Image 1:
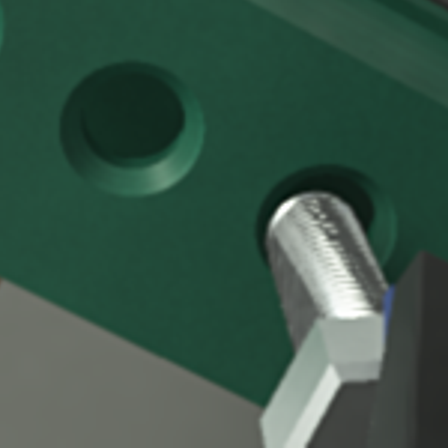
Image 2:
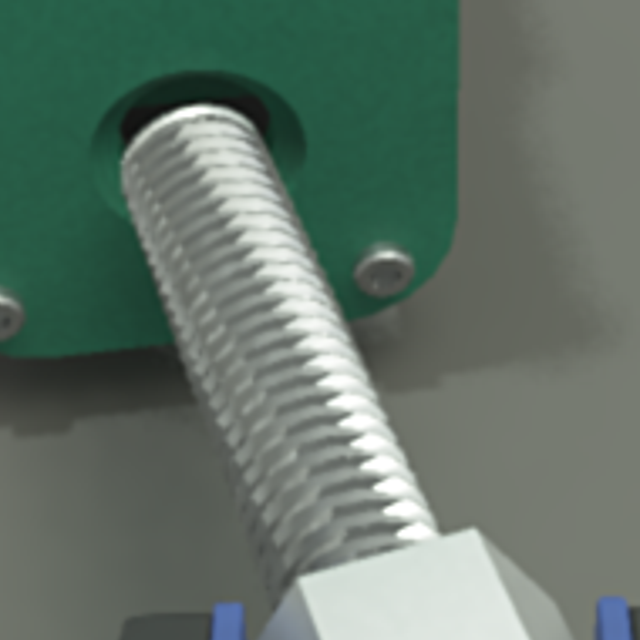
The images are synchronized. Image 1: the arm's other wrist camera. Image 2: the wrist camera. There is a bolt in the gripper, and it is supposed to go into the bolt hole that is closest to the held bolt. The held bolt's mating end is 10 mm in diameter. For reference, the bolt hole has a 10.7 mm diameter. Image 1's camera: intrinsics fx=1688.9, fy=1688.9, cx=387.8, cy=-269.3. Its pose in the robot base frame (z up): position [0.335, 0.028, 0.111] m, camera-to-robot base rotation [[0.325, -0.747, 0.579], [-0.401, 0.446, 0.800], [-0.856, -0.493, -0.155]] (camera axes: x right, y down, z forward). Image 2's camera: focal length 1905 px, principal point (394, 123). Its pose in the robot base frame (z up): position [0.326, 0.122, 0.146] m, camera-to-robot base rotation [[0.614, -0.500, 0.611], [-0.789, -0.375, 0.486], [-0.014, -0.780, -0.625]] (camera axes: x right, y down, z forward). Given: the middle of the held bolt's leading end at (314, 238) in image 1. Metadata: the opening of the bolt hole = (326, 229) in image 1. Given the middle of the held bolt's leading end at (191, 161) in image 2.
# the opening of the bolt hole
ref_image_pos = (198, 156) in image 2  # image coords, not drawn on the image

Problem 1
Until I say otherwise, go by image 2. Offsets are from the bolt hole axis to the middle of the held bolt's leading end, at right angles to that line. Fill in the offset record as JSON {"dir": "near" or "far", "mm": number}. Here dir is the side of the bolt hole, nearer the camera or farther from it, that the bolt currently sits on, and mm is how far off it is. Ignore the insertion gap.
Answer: {"dir": "near", "mm": 1.2}
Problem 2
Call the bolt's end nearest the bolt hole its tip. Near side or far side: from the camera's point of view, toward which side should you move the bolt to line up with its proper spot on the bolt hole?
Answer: Far side
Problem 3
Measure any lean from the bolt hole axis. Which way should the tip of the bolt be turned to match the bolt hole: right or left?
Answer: Right
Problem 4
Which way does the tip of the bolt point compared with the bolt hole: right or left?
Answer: Left
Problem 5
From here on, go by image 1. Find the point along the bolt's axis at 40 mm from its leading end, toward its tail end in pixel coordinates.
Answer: (371, 405)
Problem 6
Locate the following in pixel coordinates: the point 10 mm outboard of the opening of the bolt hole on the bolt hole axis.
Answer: (329, 278)
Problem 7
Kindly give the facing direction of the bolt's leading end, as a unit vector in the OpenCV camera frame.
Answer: [-0.16, -0.04, 0.99]
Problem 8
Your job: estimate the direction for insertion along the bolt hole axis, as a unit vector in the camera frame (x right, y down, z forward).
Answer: [-0.07, -0.19, 0.98]
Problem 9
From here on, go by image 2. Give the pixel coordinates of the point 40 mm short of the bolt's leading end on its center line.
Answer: (382, 631)
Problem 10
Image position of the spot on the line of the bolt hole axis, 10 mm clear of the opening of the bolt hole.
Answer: (209, 254)
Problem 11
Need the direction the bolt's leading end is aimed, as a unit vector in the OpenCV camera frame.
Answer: [-0.32, -0.59, 0.74]
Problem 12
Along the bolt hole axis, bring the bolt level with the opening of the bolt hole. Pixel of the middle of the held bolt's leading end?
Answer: (189, 143)
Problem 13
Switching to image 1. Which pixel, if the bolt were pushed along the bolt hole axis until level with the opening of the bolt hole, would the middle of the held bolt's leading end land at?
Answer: (313, 229)
